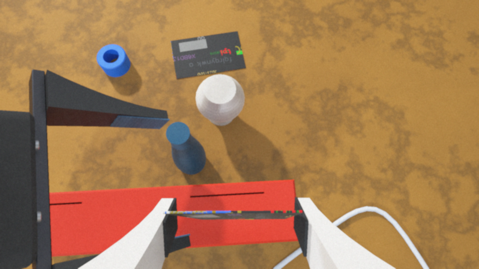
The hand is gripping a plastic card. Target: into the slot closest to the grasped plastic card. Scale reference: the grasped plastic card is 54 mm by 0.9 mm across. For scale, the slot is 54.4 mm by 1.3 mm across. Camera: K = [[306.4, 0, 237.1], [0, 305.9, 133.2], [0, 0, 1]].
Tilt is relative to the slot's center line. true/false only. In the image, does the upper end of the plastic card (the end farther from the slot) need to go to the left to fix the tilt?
false
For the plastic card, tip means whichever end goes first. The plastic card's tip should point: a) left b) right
a
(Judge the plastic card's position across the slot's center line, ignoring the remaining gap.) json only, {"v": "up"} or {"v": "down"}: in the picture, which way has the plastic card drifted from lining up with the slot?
{"v": "down"}
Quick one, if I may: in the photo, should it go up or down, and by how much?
Up, 17.7 mm
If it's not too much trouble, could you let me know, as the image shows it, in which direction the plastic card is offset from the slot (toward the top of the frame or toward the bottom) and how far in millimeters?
Toward the bottom of the frame, 17.7 mm
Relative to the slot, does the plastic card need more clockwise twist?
No.
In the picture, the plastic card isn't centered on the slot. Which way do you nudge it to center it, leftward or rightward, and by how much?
Leftward, 10.2 mm
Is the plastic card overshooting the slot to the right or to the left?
right
